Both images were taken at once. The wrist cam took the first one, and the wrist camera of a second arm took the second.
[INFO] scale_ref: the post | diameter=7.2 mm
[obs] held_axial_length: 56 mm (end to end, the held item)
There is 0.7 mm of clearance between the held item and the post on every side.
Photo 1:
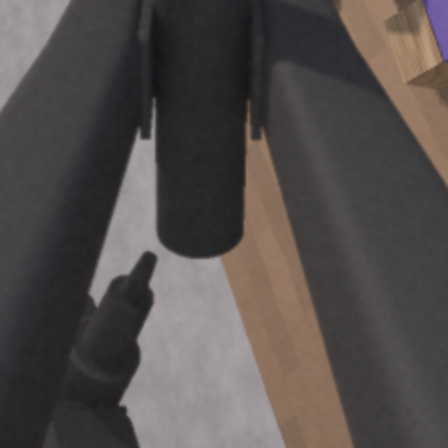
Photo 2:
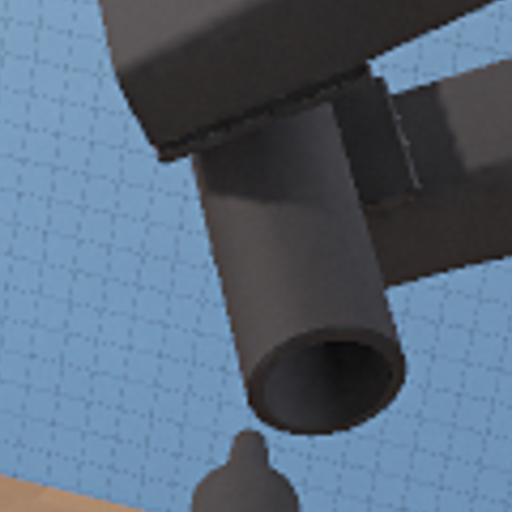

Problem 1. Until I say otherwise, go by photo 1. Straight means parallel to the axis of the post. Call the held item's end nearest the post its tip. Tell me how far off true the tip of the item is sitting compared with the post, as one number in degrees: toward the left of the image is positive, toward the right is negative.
-22°

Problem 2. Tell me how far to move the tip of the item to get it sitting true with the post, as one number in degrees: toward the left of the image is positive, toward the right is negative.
22°

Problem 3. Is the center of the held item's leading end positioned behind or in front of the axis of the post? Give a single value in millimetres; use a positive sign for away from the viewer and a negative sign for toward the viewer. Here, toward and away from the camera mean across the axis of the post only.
-2.8
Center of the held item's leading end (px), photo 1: (200, 231)
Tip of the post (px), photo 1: (150, 257)
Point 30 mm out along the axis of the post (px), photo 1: (237, 82)
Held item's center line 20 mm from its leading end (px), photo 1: (201, 91)
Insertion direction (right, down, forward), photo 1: [-0.38, 0.81, 0.44]
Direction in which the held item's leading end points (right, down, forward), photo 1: [-0.02, 0.92, 0.40]
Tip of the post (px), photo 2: (249, 443)
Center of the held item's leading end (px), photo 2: (327, 385)
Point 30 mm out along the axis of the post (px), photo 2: (264, 225)
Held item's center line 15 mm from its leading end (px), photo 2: (286, 226)
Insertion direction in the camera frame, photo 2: [-0.03, 0.54, -0.84]
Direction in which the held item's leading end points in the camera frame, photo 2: [0.17, 0.76, -0.62]
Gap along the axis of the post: 10.0 mm
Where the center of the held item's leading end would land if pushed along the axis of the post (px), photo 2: (326, 467)
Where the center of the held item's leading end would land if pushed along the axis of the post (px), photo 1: (171, 286)

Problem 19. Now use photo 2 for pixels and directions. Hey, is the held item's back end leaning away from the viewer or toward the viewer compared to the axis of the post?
Toward

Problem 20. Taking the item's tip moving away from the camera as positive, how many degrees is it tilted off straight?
18°
